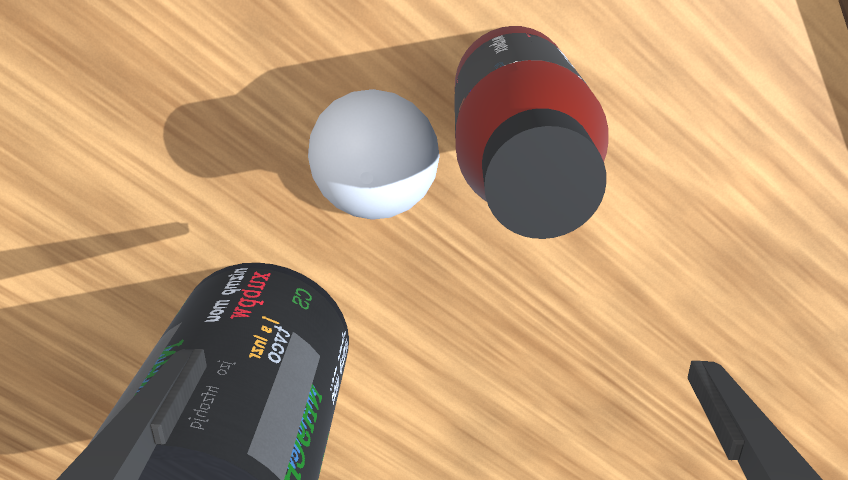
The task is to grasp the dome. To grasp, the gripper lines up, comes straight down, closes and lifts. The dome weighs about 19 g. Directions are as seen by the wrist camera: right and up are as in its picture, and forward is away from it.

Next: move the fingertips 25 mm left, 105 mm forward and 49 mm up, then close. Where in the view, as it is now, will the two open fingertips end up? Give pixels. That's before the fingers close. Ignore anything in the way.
(232, 170) and (502, 174)

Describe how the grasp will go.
It slips out of the fingers as they lift.

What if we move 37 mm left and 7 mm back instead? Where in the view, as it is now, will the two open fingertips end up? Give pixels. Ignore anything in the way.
(2, 363) and (507, 375)

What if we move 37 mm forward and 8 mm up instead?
(253, 301) and (630, 308)

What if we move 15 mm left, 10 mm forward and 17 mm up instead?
(153, 273) and (600, 281)
